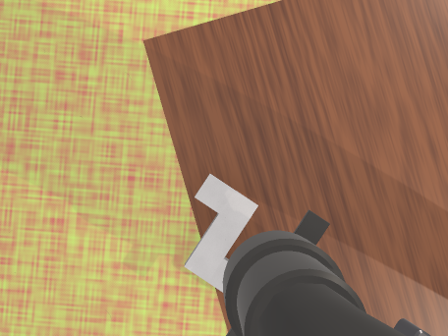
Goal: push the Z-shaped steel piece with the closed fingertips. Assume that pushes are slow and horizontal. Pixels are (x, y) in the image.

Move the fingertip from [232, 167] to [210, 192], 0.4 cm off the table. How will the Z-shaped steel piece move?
It slides, and turns counterclockwise by about 10° (seen from above).
